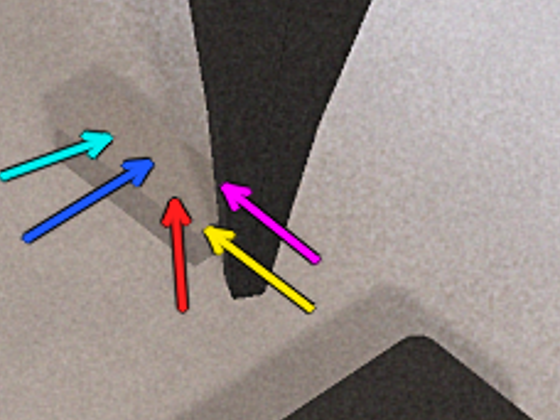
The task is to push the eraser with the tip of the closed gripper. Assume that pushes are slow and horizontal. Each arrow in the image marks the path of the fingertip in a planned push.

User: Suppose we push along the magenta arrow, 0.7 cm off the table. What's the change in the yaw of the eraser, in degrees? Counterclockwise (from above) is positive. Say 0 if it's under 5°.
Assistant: 9
